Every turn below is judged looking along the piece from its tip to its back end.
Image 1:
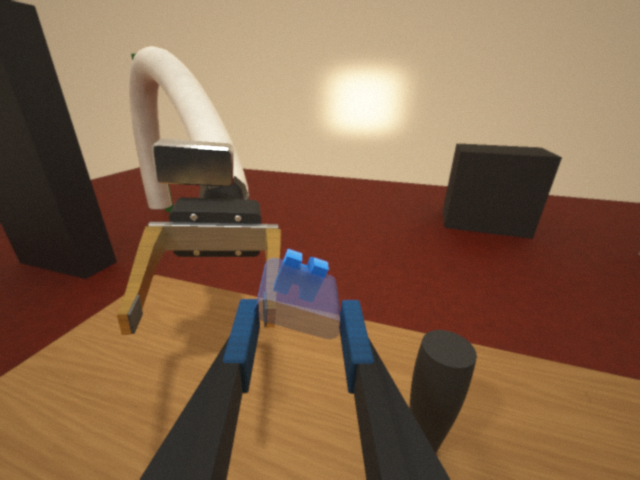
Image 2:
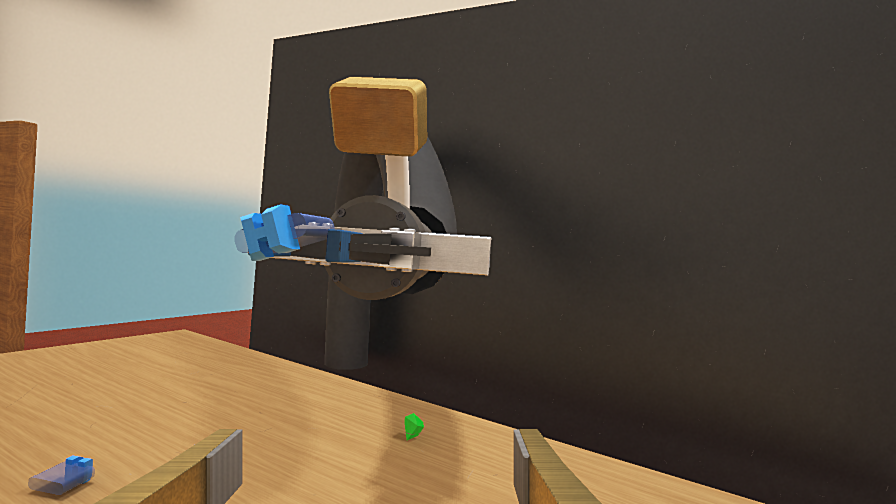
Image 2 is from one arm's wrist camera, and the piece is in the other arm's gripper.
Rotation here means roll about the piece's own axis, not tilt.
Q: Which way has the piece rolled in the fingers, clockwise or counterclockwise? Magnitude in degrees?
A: counterclockwise, 20°
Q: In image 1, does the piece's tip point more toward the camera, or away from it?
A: away
